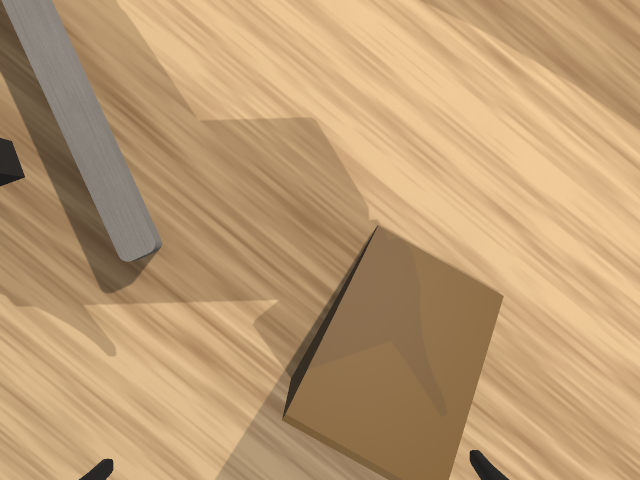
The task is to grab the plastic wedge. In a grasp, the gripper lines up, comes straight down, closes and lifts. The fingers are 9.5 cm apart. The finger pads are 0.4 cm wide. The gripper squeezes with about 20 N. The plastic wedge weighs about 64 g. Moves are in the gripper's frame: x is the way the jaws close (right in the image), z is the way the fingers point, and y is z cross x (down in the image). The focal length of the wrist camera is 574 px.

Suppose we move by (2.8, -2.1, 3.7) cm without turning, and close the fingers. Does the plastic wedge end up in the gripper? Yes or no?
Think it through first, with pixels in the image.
Open fingertips: (236, 353) and (524, 346)
Their height above the table: 1.0 cm
Way in: clear.
The fingers overlap it by 2.7 cm from their tips.
Width at the pads: 5.6 cm
Once gripped, the pads press on it about 25° from head-on.
Weight: about 64 g
Center of mass: (387, 369), 0.6 cm horizontally from the middle of where it's gripped
The pads can hold that.
Answer: Yes
